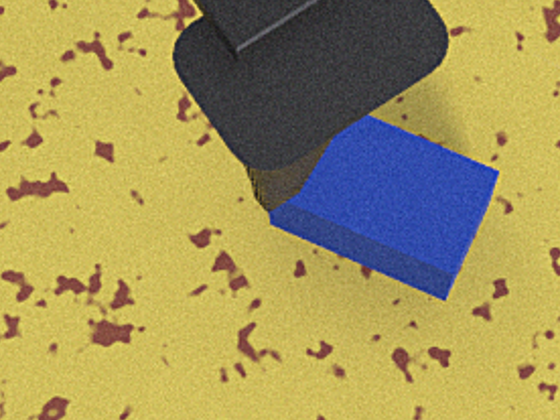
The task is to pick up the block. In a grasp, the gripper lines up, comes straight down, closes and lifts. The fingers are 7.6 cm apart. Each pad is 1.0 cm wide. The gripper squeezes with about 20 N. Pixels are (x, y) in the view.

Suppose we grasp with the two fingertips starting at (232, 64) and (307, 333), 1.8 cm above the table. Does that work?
No
